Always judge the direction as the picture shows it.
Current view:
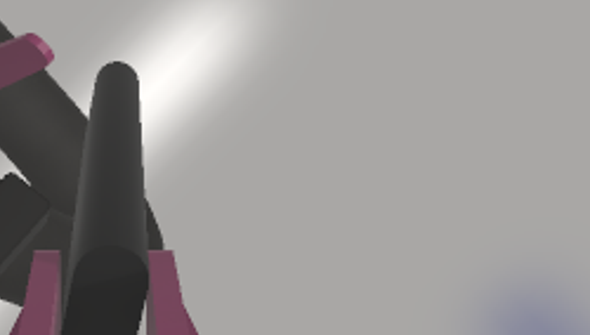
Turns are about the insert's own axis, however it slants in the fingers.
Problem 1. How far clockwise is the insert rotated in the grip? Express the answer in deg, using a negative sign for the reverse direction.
+10.9
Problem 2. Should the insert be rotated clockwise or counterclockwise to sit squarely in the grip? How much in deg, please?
10.9° counterclockwise
